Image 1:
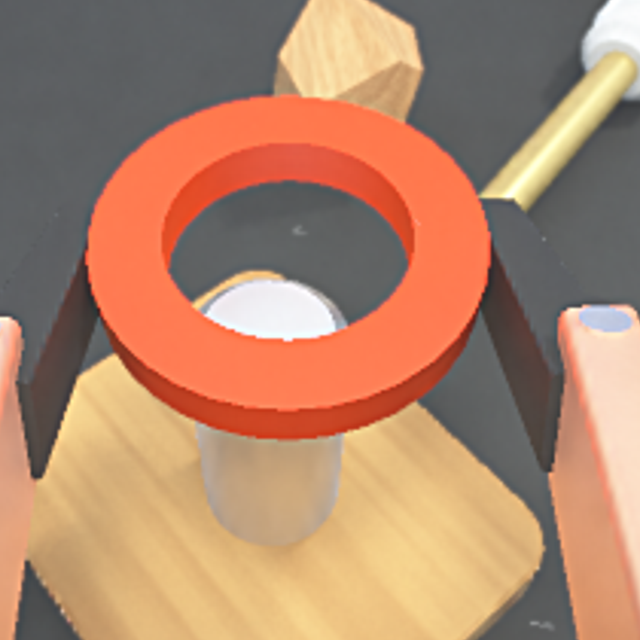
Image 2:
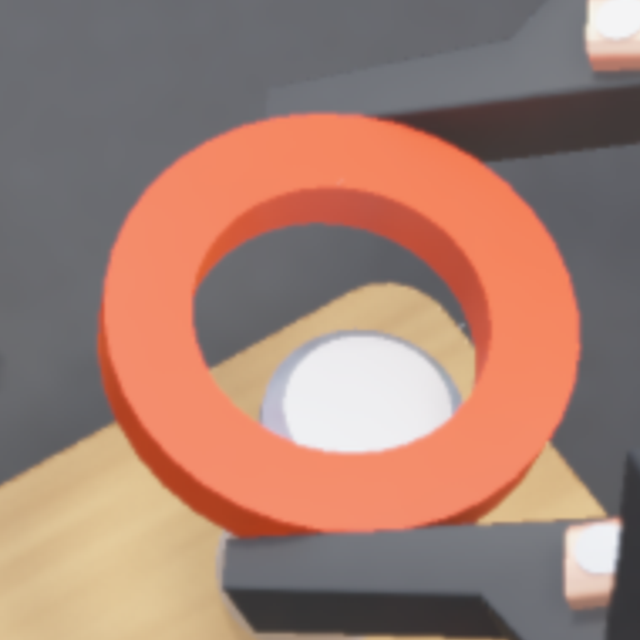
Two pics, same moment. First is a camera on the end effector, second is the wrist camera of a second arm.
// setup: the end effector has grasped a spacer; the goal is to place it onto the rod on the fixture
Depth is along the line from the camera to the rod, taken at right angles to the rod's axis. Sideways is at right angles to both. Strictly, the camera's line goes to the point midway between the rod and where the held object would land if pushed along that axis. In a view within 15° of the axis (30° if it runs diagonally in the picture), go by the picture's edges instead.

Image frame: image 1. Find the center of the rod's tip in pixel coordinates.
x=267, y=335

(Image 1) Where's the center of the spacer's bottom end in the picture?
x=288, y=269

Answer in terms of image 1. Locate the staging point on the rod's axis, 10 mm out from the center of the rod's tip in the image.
x=266, y=284

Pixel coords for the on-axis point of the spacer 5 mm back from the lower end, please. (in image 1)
x=288, y=242

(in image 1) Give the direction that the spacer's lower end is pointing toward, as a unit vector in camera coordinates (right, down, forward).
[0.01, 0.62, 0.78]

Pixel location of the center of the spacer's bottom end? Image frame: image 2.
x=328, y=349

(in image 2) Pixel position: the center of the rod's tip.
x=368, y=409

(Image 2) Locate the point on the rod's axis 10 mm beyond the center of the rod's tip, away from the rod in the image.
x=387, y=360

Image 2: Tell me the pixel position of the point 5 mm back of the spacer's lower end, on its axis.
x=338, y=324

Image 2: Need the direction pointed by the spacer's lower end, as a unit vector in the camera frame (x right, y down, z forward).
[-0.01, 0.39, 0.92]

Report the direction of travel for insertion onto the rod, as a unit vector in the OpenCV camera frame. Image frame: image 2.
[0.00, 0.40, 0.92]

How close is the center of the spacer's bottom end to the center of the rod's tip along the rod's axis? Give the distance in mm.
6.2 mm

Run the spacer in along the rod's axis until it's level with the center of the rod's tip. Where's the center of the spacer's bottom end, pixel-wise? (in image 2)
x=318, y=380

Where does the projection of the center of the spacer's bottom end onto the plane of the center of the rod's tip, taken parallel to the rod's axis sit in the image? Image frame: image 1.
x=288, y=300

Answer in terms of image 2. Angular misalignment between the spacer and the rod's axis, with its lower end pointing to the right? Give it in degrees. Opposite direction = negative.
-1

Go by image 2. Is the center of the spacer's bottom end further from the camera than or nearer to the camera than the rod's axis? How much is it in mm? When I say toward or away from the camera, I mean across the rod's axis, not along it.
1.3 mm further

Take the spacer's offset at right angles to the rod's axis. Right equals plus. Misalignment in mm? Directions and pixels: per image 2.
-5.5 mm

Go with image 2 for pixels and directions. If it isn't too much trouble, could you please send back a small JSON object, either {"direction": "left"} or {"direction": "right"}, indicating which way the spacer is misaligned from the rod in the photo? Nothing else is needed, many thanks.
{"direction": "left"}
